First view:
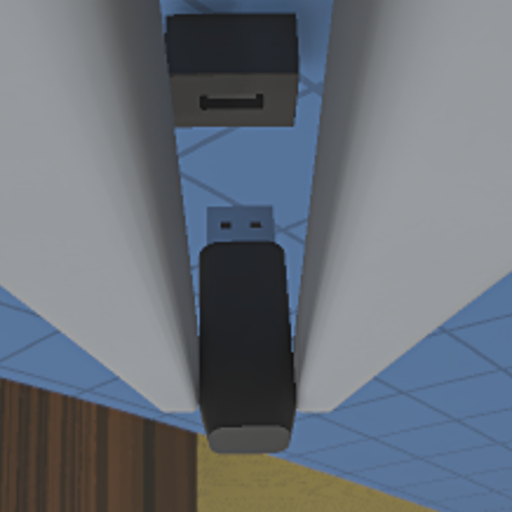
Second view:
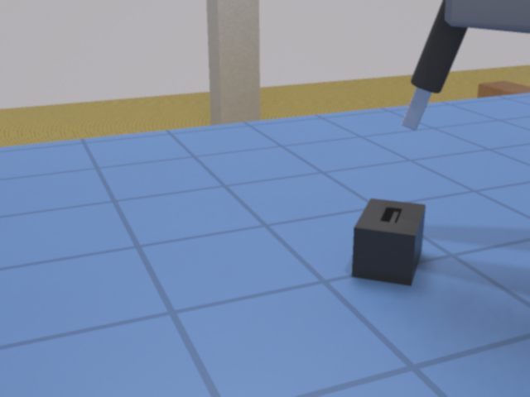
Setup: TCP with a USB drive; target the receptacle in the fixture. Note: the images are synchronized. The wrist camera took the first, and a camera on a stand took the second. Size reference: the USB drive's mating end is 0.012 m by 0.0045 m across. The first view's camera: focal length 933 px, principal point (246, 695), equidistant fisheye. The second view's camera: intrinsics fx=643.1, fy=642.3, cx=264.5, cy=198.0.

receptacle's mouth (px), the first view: (231, 101)
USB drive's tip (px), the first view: (240, 213)
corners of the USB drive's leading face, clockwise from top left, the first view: (206, 206), (273, 204), (272, 222), (207, 223)
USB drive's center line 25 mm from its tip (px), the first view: (244, 310)
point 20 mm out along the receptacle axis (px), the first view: (233, 181)
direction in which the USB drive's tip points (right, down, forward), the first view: [-0.03, -0.94, 0.33]
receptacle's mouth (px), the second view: (391, 214)
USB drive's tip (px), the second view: (410, 123)
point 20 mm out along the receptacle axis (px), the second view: (395, 153)
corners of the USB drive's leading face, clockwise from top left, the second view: (406, 115), (420, 120), (415, 131), (400, 125)
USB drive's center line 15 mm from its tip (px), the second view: (430, 75)
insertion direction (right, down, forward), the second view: [0.01, 0.94, 0.35]
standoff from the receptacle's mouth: 30.1 mm
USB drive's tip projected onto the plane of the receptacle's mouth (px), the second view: (403, 217)
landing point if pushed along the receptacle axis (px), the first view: (237, 89)

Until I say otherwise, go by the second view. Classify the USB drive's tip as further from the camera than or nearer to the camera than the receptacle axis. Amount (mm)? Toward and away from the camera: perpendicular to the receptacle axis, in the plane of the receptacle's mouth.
1.5 mm nearer

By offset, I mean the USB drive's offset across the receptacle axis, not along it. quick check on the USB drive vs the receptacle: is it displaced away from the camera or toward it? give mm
toward the camera, 1.5 mm

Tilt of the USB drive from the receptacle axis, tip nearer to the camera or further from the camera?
further

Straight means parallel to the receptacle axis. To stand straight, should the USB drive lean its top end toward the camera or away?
away

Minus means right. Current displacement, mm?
-3.9 mm

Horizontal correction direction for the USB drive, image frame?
left
